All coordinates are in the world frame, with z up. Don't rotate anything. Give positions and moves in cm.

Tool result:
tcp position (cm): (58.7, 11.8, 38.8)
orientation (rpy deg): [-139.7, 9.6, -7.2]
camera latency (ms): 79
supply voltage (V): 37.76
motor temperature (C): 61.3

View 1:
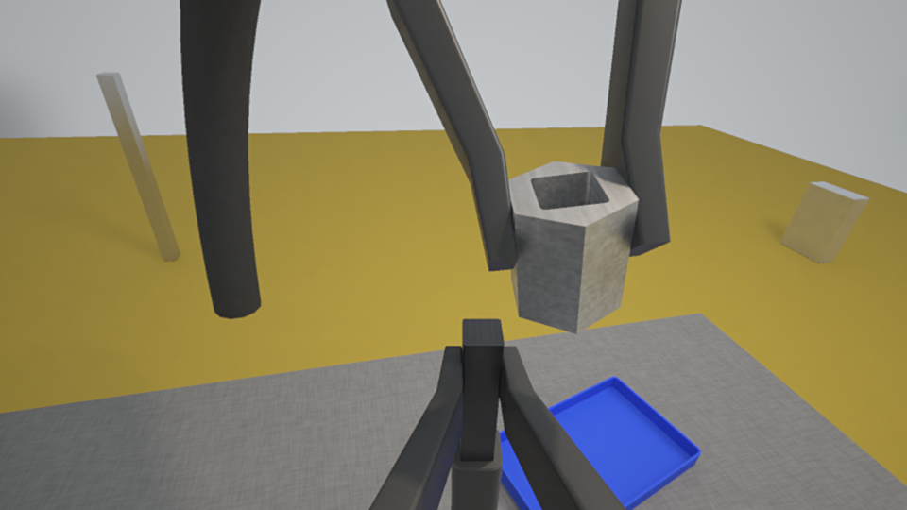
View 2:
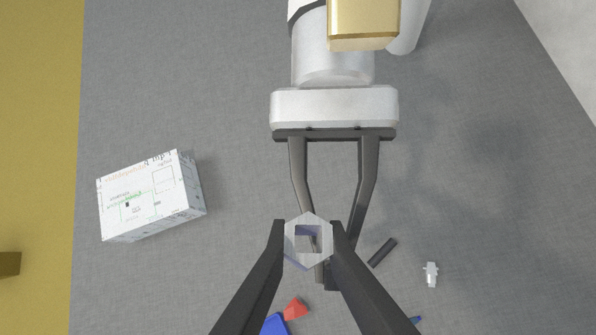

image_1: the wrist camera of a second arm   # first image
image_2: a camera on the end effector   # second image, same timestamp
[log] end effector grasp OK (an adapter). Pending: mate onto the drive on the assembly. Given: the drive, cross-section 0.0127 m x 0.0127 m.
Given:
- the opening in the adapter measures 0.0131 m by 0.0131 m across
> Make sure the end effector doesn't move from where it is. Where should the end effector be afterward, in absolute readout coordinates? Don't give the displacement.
(58.7, 11.8, 38.8)
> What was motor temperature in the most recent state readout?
61.3 C
